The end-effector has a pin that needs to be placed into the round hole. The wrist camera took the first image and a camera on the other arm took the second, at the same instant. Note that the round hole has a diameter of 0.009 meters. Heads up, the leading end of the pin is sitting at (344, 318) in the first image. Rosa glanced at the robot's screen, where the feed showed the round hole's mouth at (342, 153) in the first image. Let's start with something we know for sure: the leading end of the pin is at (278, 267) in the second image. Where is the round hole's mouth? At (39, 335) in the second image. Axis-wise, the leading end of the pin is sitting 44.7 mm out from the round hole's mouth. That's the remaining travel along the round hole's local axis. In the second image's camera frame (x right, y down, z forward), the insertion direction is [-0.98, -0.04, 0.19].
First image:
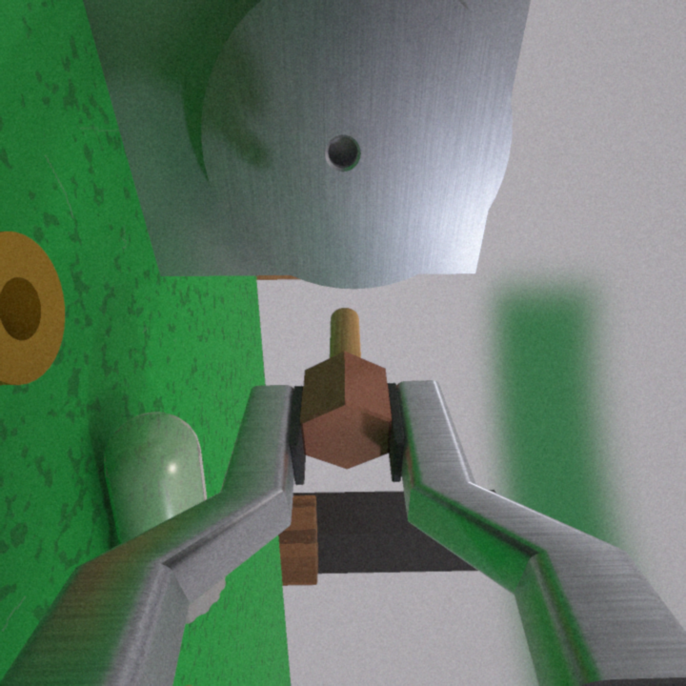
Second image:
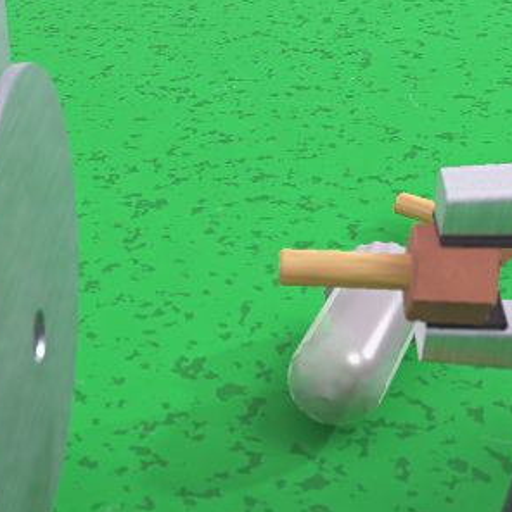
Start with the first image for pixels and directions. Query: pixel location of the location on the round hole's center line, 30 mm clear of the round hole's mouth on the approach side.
(345, 192)
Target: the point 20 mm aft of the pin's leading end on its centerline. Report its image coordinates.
(345, 368)
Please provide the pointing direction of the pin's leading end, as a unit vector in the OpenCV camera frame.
[0.00, -0.61, 0.79]
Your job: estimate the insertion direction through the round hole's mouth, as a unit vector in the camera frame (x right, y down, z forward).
[-0.02, -0.63, 0.78]
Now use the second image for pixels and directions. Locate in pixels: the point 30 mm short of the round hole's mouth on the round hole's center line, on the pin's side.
(197, 340)
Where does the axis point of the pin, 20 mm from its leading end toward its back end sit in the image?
(381, 271)
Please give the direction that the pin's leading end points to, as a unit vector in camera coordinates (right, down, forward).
[-0.98, -0.06, 0.20]
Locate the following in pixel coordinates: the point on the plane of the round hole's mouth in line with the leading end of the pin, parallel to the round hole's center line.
(63, 263)
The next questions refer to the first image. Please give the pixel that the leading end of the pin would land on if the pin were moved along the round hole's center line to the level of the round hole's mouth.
(341, 239)
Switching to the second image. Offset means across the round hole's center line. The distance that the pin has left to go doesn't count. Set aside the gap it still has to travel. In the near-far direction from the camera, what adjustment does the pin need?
Move it nearer the camera.
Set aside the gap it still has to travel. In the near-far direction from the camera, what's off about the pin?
It's too far from the camera.
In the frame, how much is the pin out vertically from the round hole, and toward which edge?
15 mm, toward the top edge
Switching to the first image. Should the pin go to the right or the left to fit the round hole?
It should go to the right.
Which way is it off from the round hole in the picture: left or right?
Left
